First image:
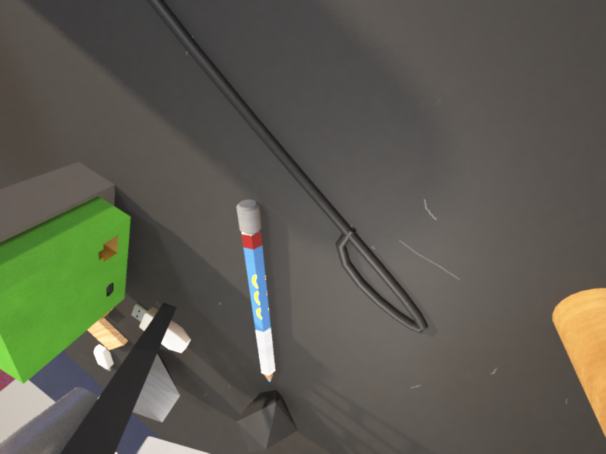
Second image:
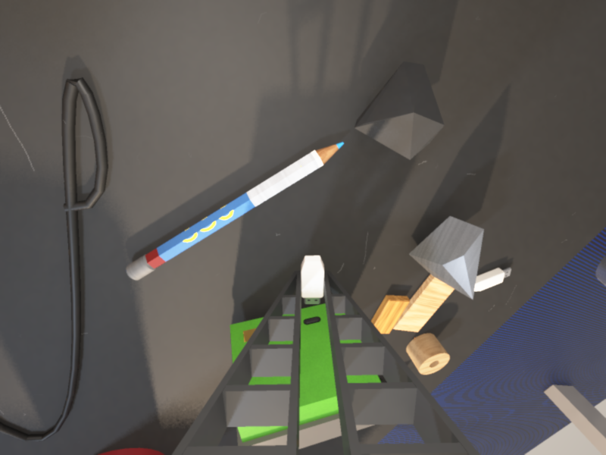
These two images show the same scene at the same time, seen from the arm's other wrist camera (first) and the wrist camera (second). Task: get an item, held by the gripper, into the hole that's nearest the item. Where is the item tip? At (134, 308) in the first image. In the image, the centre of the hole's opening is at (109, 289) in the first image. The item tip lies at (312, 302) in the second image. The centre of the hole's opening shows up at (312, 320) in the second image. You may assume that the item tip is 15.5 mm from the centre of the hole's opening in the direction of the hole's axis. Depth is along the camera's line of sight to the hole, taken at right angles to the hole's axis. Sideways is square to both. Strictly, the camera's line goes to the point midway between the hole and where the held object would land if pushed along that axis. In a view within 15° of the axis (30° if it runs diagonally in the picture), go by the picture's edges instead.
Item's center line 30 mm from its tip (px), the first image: (184, 345)

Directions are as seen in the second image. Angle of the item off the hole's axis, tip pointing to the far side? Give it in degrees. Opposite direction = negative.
3

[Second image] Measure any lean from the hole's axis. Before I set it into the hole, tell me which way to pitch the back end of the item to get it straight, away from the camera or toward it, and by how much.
Away from the camera by 3°
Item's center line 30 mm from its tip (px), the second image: (312, 259)
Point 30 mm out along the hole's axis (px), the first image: (161, 323)

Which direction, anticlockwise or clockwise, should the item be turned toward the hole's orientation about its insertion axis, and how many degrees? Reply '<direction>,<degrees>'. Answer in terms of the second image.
anticlockwise,15

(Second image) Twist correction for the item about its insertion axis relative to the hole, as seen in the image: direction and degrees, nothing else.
counterclockwise 15°
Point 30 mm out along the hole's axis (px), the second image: (311, 280)
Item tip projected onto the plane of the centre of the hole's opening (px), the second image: (312, 322)
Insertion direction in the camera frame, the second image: [0.02, 0.83, 0.55]
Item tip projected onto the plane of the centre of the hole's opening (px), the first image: (108, 291)
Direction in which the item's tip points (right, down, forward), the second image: [0.01, 0.80, 0.60]
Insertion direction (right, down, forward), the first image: [-0.85, -0.53, 0.03]

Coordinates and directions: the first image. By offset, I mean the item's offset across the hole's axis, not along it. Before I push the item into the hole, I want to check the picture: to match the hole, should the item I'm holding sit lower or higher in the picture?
higher
